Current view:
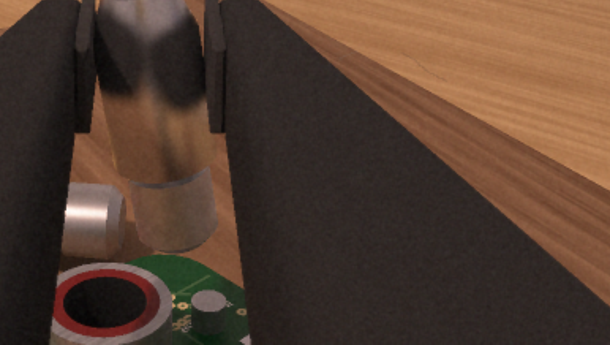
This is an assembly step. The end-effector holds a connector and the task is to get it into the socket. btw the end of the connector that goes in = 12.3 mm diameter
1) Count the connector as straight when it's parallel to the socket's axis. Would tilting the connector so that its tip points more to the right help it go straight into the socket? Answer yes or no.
no
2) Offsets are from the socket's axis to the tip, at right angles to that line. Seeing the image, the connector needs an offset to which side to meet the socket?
The left
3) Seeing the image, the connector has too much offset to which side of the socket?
The right
